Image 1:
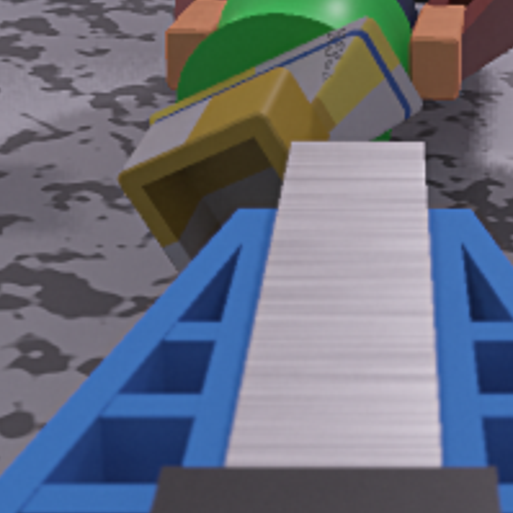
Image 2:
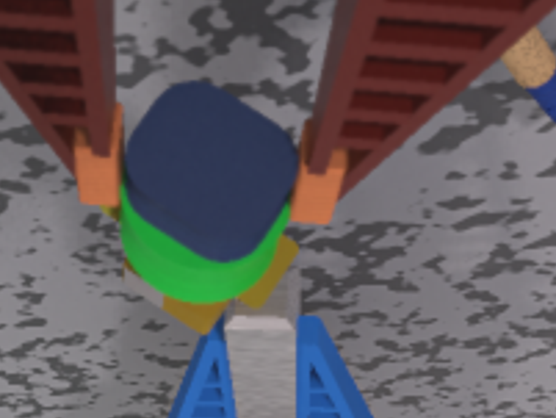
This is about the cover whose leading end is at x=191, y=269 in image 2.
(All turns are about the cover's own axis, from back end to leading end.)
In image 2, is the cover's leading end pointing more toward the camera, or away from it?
away
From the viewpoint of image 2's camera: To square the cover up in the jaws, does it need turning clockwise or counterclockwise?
counterclockwise
